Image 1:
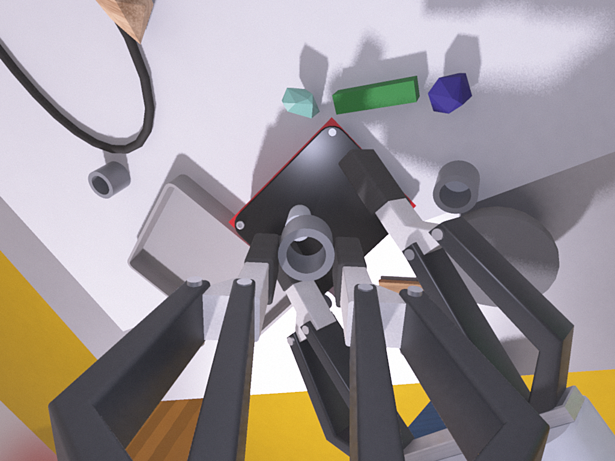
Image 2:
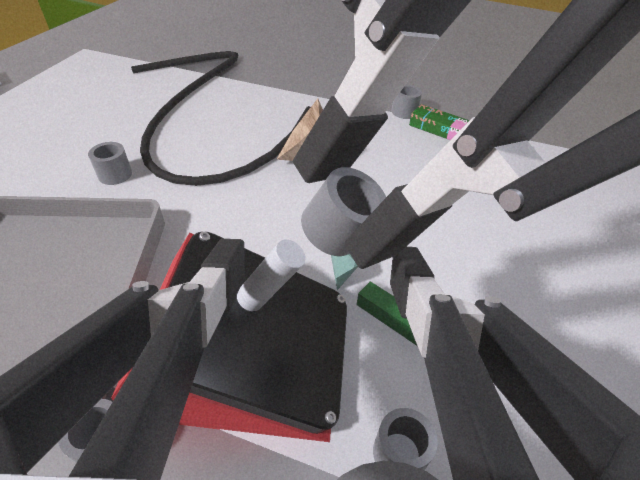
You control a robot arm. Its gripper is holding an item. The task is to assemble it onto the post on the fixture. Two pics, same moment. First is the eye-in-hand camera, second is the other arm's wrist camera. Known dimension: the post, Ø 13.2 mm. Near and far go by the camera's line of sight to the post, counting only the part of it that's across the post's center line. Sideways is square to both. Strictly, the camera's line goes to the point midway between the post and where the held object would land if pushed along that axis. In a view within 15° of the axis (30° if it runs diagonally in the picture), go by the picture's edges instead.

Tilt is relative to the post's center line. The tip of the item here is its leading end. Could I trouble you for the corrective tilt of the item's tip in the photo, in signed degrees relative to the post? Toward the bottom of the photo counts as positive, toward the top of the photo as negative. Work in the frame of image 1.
+6.6°
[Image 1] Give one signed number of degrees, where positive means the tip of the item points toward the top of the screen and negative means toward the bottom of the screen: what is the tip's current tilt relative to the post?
6.6
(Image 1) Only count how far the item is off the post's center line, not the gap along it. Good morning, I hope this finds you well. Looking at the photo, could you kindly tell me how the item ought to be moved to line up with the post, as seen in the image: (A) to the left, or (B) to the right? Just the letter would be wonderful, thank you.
A
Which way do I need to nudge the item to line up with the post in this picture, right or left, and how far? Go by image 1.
Left, 5 mm
